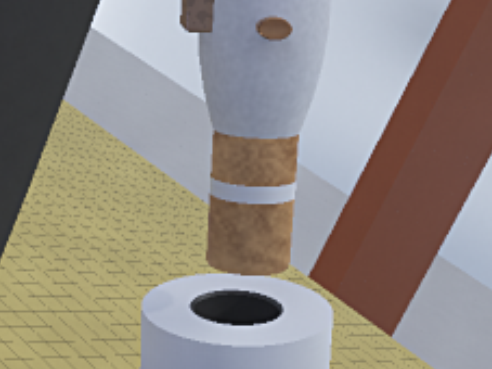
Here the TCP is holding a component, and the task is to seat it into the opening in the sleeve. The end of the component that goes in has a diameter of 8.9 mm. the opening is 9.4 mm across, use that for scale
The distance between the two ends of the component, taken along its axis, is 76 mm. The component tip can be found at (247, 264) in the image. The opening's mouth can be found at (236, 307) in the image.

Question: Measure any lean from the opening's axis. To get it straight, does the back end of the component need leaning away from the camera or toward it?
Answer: Toward the camera
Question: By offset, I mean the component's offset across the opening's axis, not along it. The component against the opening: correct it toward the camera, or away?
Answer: away
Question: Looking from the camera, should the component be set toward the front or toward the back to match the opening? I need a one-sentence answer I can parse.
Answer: It should be set toward the back.
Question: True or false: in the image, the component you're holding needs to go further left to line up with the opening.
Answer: True
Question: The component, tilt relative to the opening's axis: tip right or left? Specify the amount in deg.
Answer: left, 1 degree
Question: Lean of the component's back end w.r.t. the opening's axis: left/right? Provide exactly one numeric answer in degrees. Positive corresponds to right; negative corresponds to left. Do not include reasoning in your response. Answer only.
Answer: 1
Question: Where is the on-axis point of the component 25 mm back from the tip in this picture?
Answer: (262, 29)
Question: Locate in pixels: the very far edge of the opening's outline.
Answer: (237, 291)
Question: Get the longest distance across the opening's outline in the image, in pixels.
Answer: 86 px
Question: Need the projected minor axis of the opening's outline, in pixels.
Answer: 33 px
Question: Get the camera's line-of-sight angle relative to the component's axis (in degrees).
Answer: 74 degrees
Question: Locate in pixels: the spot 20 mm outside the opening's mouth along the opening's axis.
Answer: (244, 130)
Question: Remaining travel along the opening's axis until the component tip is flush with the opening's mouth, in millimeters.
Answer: 5.7 mm
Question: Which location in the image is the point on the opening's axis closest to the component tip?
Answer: (238, 258)
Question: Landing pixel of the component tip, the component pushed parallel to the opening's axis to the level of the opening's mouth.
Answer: (245, 314)
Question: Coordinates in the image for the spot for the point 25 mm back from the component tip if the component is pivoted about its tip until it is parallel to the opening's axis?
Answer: (258, 32)
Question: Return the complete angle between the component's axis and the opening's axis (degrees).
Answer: 5 degrees
